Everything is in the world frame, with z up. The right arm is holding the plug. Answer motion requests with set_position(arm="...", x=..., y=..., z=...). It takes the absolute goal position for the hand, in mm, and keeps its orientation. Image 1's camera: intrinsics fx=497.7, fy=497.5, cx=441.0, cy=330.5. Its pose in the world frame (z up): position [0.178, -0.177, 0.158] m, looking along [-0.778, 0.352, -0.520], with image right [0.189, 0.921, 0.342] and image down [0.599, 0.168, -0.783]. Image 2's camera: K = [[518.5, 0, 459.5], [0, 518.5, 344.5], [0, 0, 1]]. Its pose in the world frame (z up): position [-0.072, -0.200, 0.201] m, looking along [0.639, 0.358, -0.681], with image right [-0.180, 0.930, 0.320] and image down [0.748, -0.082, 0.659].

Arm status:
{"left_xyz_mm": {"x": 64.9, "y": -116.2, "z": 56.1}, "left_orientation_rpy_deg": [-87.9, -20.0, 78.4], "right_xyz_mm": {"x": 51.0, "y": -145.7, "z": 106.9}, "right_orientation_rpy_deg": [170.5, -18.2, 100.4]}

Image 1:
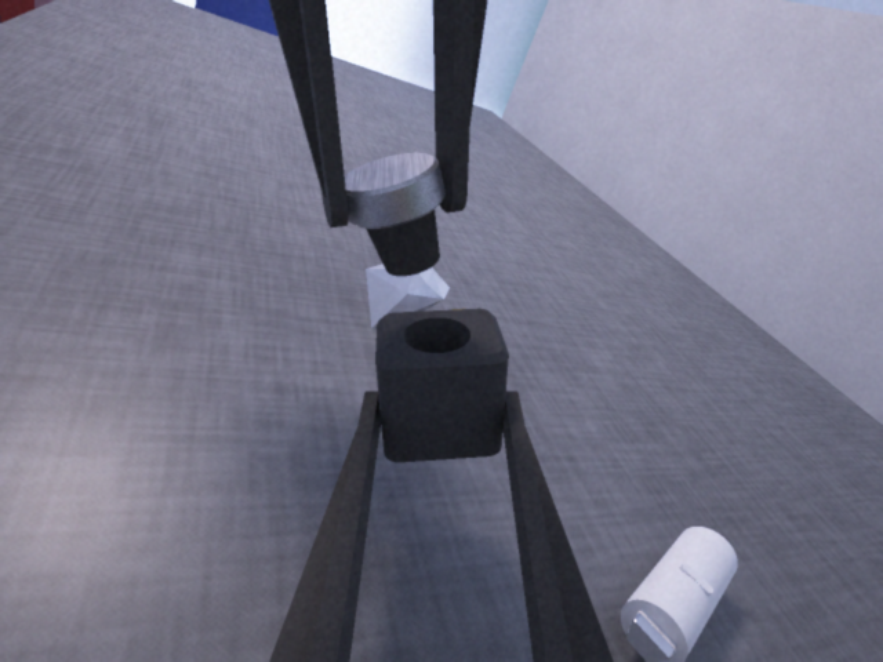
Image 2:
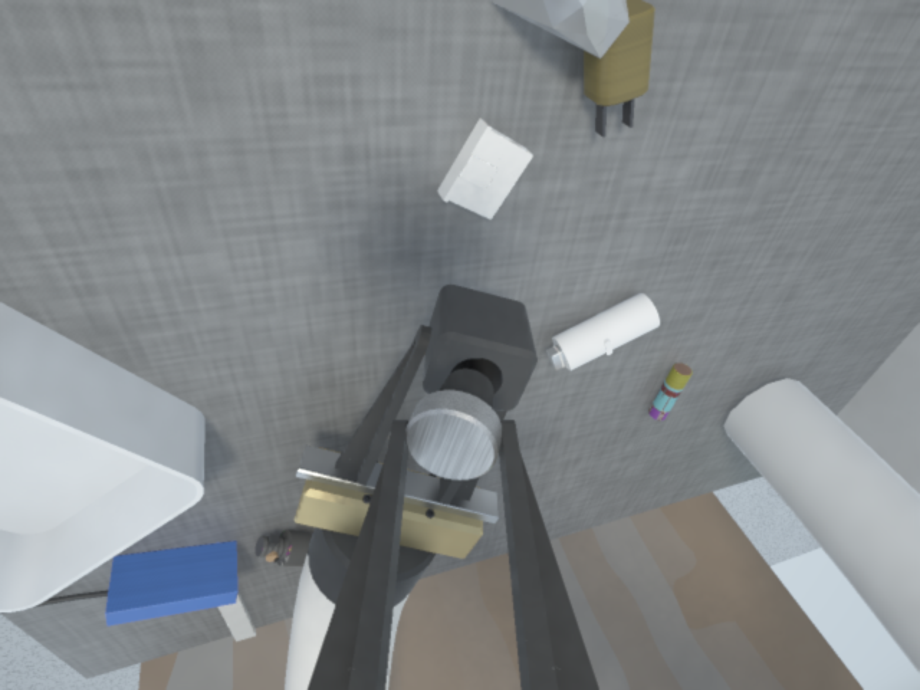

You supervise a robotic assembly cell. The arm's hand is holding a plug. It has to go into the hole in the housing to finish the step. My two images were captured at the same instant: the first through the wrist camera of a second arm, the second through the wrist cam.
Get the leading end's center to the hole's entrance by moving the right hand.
set_position(arm="right", x=63.6, y=-134.6, z=91.2)
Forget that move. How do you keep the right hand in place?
set_position(arm="right", x=51.0, y=-145.7, z=106.9)
